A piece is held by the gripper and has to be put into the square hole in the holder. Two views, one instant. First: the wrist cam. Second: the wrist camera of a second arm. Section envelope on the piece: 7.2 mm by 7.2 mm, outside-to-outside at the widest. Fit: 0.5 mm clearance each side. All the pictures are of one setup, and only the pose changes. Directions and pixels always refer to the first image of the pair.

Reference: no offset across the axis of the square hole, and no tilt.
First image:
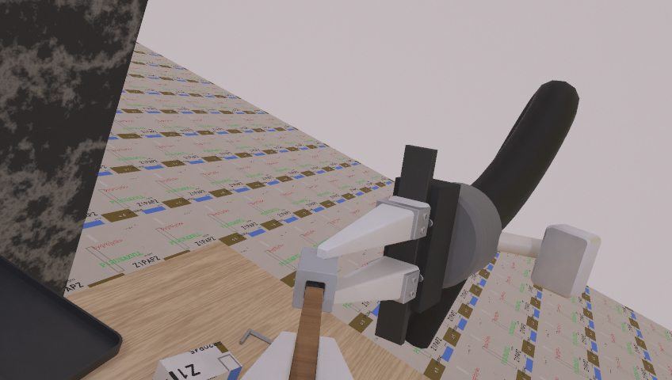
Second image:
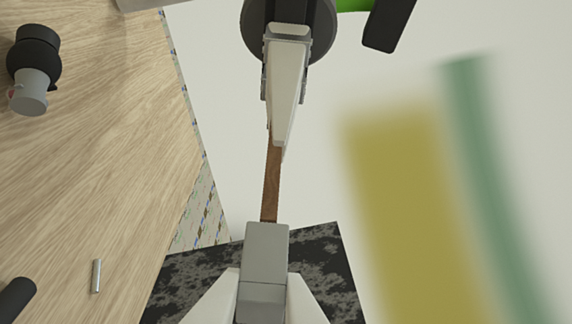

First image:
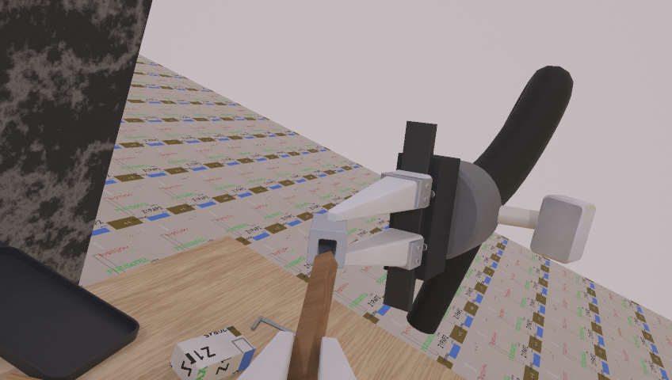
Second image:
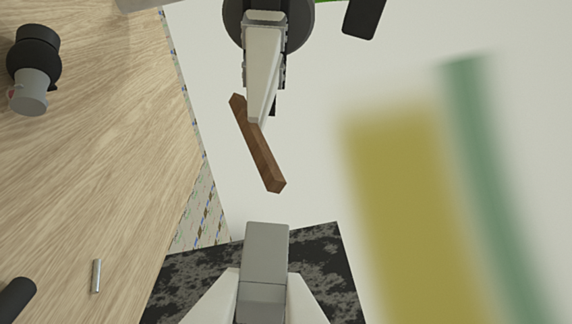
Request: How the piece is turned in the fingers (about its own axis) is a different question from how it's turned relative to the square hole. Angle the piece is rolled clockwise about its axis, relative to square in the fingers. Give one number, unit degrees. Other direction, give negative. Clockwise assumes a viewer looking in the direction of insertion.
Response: -31
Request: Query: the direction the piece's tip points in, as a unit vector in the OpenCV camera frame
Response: [0.11, -0.49, 0.87]

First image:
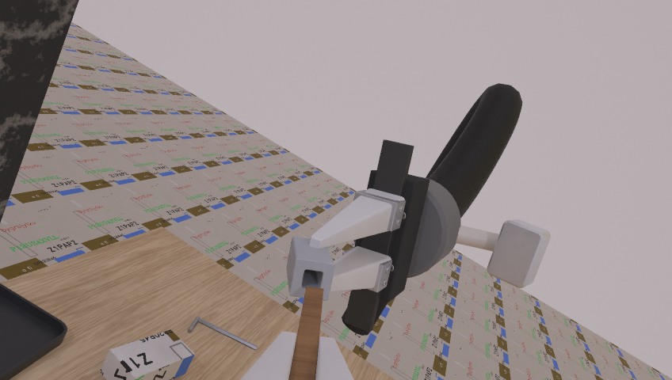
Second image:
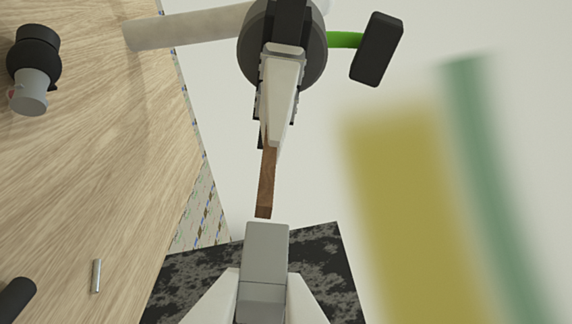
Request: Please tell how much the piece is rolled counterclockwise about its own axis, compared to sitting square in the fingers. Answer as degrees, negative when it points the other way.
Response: 0
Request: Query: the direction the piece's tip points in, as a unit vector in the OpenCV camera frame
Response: [0.01, -0.16, 0.99]

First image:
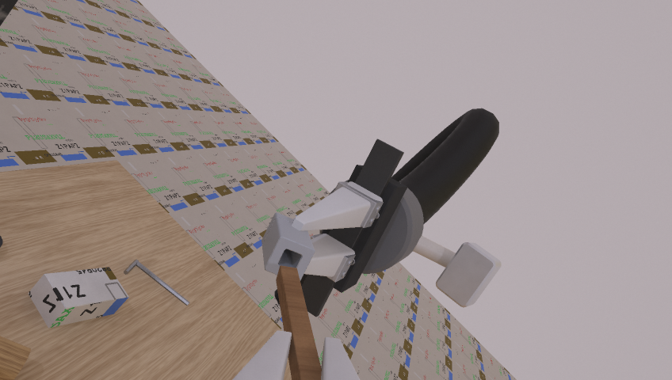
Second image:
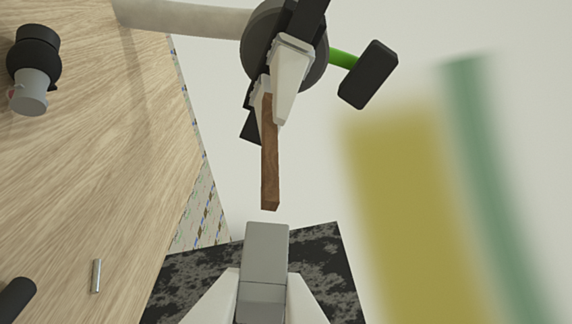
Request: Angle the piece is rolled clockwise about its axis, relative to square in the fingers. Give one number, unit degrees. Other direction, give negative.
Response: 9
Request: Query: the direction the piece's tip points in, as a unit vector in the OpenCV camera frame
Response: [-0.19, -0.35, 0.92]

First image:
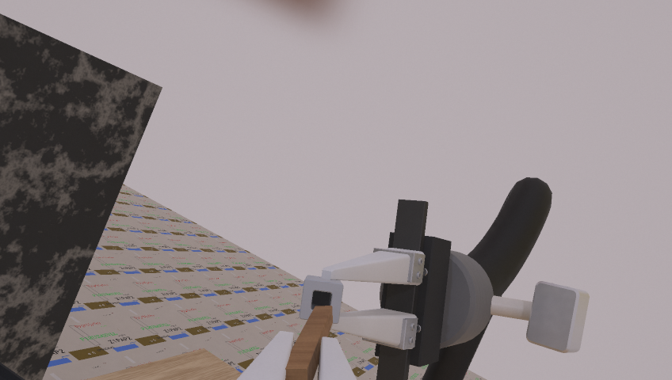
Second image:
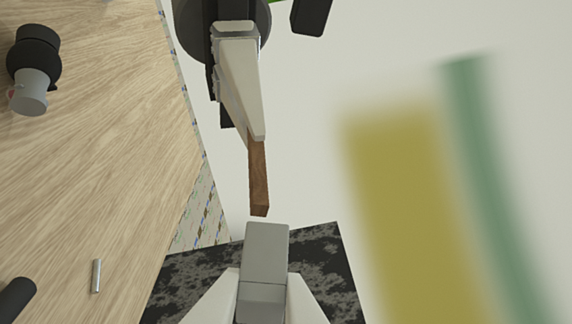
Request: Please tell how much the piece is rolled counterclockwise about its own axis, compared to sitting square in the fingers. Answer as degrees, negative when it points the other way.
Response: 10
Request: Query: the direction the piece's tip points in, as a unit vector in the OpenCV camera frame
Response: [0.08, 0.01, 1.00]

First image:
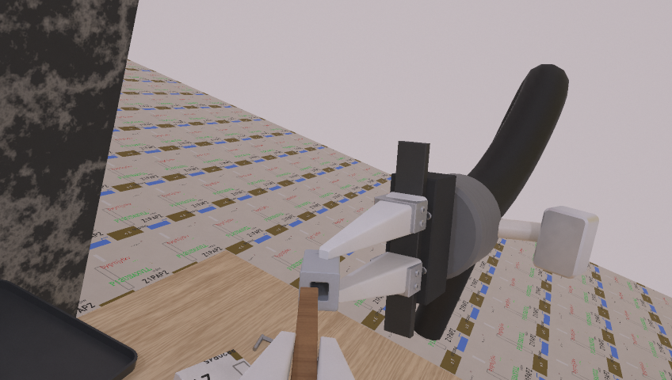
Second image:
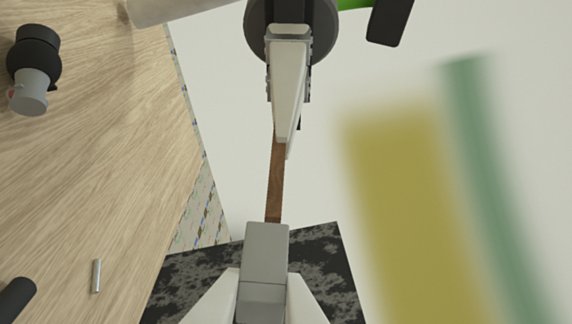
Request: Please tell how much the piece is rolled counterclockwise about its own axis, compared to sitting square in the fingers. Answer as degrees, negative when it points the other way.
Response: 5
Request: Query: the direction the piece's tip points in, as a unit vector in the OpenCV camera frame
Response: [-0.03, -0.16, 0.99]
